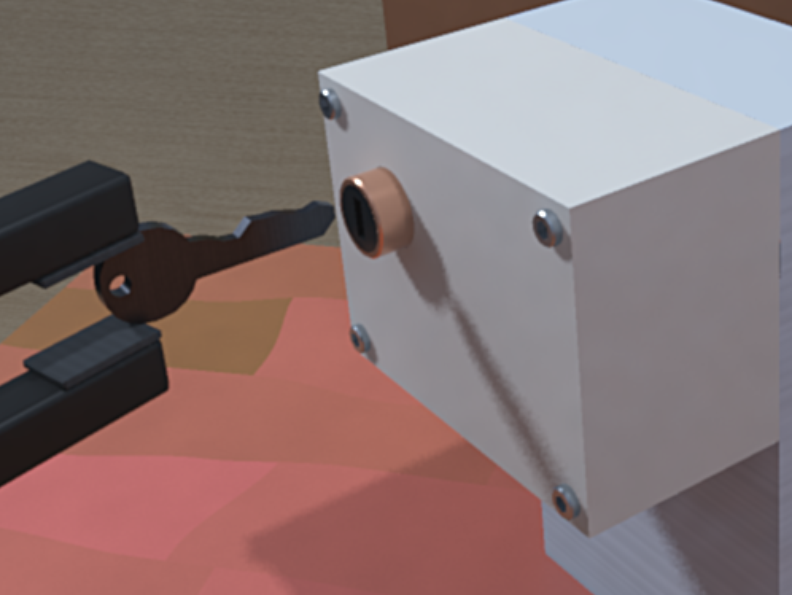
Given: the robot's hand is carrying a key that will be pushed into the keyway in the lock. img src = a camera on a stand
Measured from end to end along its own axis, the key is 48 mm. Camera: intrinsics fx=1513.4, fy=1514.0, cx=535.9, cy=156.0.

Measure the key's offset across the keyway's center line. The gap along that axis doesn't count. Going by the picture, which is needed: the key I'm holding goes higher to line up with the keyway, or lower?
lower
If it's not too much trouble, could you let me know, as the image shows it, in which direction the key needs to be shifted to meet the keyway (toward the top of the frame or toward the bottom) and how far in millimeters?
Toward the bottom of the frame, 3.5 mm
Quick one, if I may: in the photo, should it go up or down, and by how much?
Down, 3.5 mm
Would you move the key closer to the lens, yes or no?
No
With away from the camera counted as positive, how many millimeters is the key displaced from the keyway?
-2.0 mm
